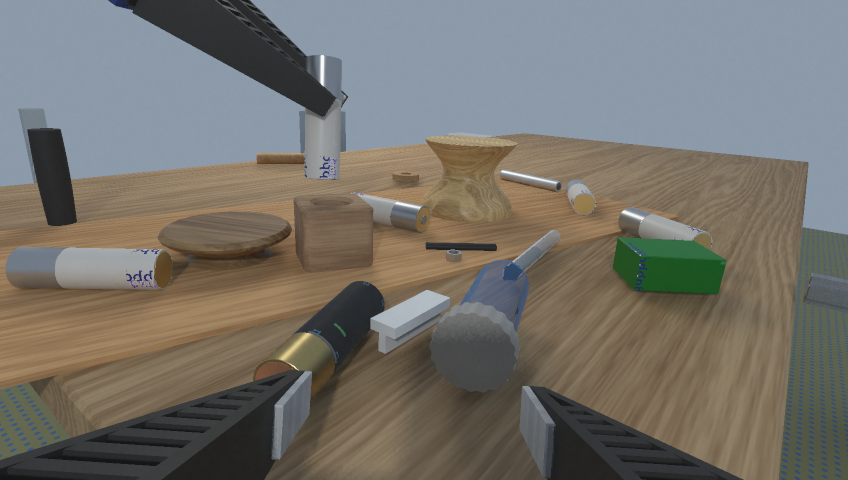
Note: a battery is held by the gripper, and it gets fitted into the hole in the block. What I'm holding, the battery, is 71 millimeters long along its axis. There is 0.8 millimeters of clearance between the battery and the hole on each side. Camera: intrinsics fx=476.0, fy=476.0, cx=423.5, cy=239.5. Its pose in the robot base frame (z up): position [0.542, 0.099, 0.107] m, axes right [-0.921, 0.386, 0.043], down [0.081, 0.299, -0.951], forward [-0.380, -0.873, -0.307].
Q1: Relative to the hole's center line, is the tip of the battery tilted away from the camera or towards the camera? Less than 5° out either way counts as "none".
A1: towards
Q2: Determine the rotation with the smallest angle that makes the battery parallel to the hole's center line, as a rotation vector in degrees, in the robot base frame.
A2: [-8, 4, 0]
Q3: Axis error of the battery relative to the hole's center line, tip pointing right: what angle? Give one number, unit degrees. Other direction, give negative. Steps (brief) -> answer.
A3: Tip at (322, 178)
50 mm back along its center line: (323, 94)
If it were straight, that would be at (320, 93)
The difference has a component of 3.2 px right
At about 1.75 px/mm, that's 3.2 / 1.75 = 1.8 mm
Its tail end leans asin(1.8 / 50) = 2° that way, so its tip points left
Answer: -2
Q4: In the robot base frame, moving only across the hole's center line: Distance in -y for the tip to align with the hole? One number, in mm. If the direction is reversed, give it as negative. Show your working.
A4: Move right ≈ 5.7 mm, along [-0.98, 0.20, 0.00]
Move away from the camera ≈ -1.8 mm, along [-0.20, -0.98, 0.00]
y: 5.7 × 0.2 + -1.8 × -0.98 = 2.9 mm
Answer: -2.9
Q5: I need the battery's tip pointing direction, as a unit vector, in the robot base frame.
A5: [0.07, 0.14, -0.99]
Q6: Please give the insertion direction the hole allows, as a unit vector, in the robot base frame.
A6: [0.00, 0.00, -1.00]
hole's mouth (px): (332, 201)
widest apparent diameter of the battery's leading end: 35 px
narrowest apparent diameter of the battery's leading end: 1 px
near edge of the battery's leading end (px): (322, 179)
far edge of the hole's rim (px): (331, 196)
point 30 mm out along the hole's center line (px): (331, 152)
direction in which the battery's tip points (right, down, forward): [-0.05, 0.99, 0.16]
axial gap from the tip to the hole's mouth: 13.5 mm
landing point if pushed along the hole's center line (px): (322, 200)
